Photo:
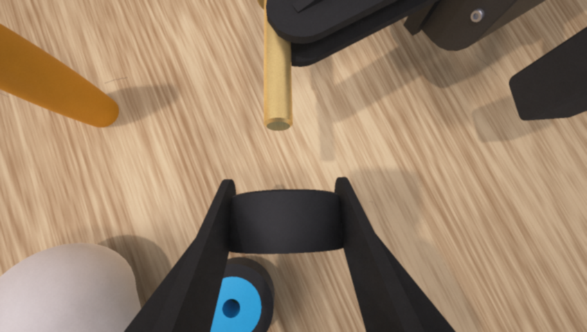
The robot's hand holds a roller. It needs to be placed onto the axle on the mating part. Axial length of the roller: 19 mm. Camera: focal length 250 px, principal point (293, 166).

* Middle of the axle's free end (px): (278, 126)
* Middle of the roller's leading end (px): (285, 197)
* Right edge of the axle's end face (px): (290, 126)
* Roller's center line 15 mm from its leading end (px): (286, 237)
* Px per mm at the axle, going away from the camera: 1.4
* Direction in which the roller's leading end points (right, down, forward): [-0.03, -0.97, 0.25]
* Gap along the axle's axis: 17 mm
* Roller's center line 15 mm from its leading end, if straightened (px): (286, 237)
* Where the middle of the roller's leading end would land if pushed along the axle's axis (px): (284, 154)
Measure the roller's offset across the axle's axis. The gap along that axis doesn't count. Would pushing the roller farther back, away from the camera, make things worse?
Yes
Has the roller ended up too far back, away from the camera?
Yes
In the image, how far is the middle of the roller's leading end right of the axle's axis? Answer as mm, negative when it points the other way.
2
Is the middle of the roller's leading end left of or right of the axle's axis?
Right
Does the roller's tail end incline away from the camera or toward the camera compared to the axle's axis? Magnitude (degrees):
Toward, 0.4 degrees
